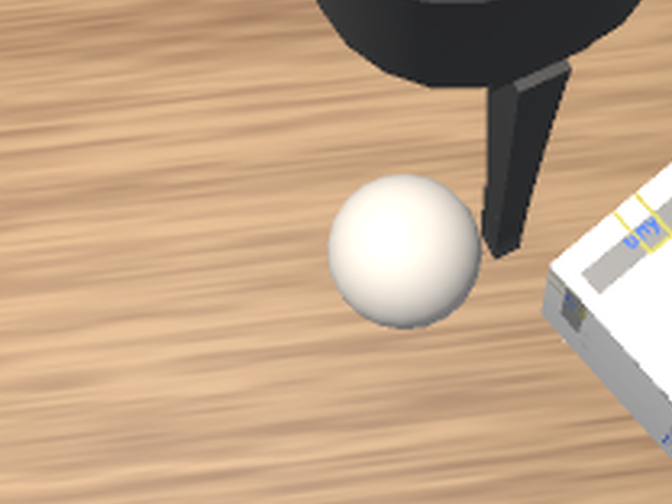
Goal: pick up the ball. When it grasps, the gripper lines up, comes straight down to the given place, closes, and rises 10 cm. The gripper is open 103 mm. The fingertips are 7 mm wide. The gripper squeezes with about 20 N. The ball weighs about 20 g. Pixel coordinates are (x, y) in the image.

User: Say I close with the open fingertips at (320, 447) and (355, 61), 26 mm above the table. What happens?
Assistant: It slips out as the fingers close.
